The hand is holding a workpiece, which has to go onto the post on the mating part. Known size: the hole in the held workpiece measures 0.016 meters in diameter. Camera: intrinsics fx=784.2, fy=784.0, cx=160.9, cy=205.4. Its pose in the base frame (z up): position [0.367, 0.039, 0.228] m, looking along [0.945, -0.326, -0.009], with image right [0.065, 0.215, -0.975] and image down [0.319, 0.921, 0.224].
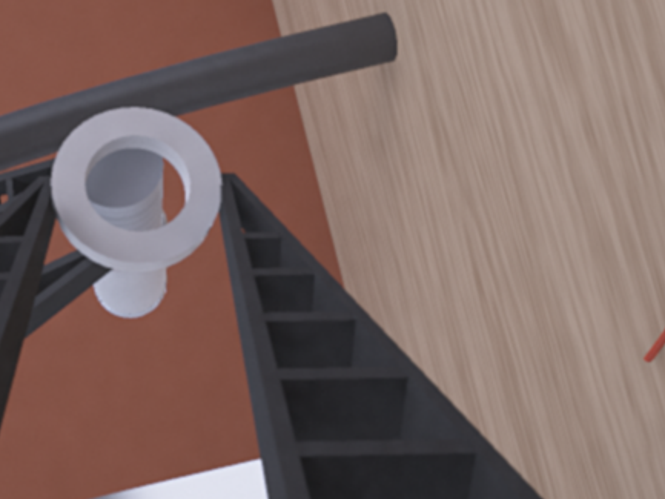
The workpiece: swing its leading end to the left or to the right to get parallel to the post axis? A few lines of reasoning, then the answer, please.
Leading end at (135, 193)
10 mm back along its center line: (140, 166)
If it were straight, that would be at (133, 169)
The difference has a component of 7.5 px to the right
At about 6.93 px/mm, that's 7.5 / 6.93 = 1.1 mm
Its rear end leans asin(1.1 / 10) = 6° that way, so its leading end points to the left
Answer: Right
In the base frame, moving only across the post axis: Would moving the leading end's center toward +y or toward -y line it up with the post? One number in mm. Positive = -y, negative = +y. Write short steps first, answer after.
Move to the right ≈ -2.6 mm, along [0.07, 0.11, -0.99]
Move away from the viewer ≈ 6.3 mm, along [0.01, -0.99, -0.11]
y: -2.6 × 0.11 + 6.3 × -0.99 = -6.5 mm
Answer: 6.5
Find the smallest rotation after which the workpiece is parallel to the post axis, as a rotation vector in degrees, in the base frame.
[0, 6, -2]
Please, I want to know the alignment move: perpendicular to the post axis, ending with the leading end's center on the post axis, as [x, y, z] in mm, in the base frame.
[-0.1, -6.6, 1.8]
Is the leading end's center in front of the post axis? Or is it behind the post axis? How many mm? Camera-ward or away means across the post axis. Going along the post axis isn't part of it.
6.3 mm in front
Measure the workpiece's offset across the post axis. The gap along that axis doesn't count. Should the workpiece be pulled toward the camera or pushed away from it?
pushed
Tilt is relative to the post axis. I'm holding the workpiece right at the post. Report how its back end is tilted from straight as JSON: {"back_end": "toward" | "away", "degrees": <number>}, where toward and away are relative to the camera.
{"back_end": "away", "degrees": 2}
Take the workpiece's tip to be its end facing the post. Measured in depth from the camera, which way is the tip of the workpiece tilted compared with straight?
Toward the camera
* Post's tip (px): (116, 163)
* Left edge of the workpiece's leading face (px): (52, 197)
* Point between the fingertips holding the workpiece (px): (137, 190)
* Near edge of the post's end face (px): (120, 207)
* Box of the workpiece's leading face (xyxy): [52, 121, 216, 271]
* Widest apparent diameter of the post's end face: 94 px
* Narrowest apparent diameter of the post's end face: 86 px
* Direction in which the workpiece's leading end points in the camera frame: [-0.11, 0.38, 0.92]
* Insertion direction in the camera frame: [-0.01, 0.34, 0.94]
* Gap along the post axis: 2.4 mm
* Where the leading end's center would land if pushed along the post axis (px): (135, 198)
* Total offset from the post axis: 6.8 mm
